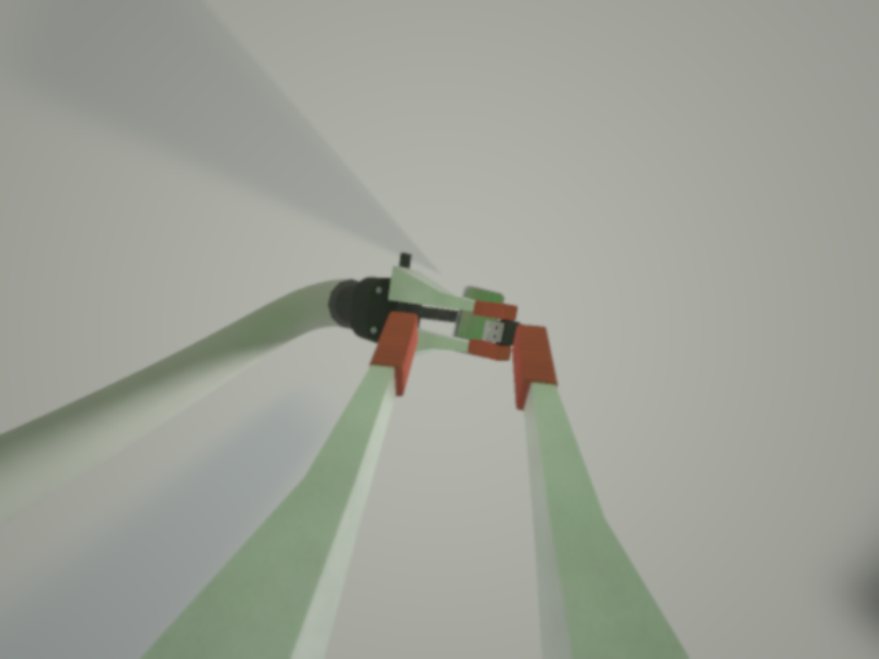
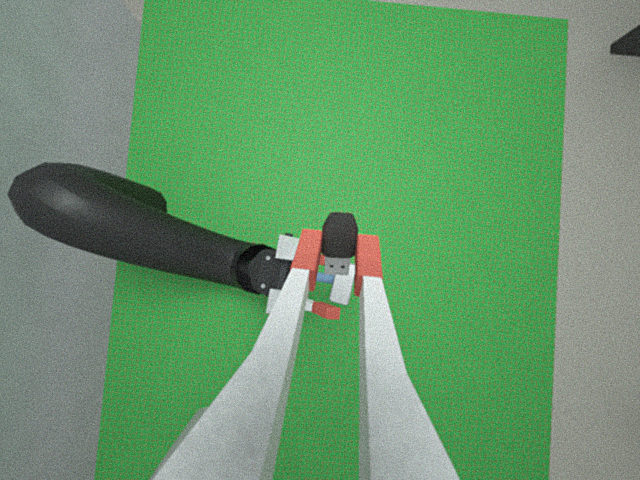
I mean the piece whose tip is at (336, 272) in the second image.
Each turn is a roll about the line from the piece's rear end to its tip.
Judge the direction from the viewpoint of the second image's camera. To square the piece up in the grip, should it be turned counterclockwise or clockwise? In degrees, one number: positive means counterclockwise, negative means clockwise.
-4
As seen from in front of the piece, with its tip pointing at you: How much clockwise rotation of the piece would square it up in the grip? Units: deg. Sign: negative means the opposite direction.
-4
